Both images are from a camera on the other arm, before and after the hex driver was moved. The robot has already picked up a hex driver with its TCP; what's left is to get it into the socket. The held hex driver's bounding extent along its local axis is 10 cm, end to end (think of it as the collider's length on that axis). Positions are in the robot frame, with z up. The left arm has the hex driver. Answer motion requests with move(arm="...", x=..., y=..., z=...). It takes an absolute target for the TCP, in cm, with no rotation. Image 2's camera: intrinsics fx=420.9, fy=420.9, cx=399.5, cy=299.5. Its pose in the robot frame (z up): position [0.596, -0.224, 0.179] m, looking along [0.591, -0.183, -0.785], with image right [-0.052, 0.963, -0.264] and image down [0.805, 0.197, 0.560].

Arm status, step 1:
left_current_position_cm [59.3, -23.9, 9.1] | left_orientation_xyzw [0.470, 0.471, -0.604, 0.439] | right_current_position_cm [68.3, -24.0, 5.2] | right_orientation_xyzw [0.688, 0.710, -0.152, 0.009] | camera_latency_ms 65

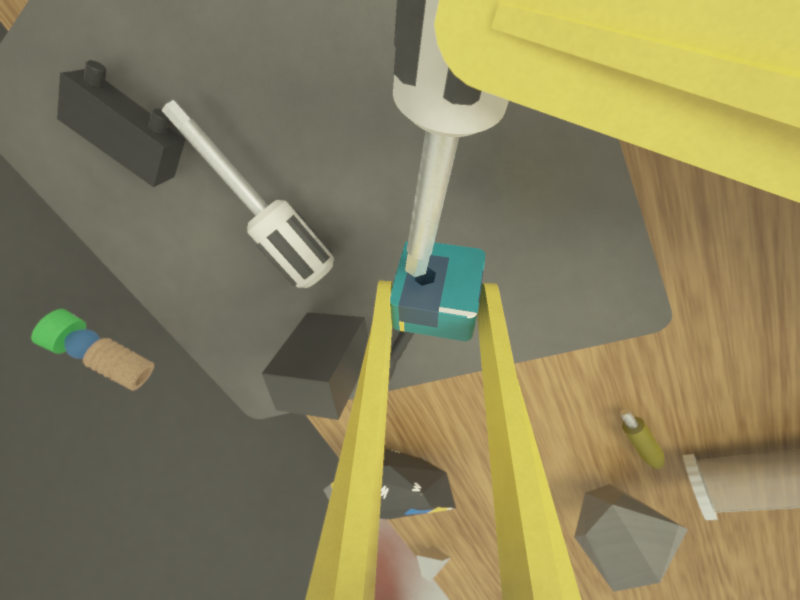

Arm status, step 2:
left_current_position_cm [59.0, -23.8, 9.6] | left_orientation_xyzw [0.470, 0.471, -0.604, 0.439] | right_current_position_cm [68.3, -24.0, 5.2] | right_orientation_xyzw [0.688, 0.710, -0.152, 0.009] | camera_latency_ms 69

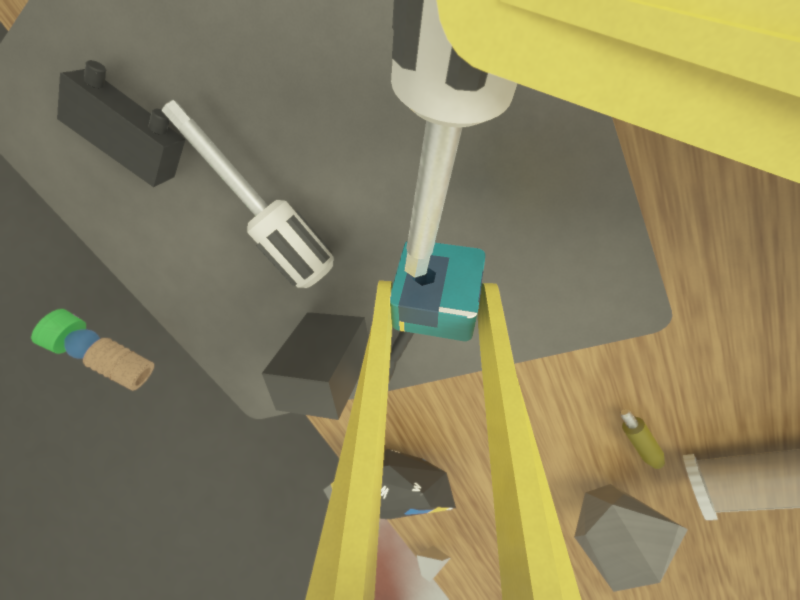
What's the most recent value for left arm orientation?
[0.470, 0.471, -0.604, 0.439]
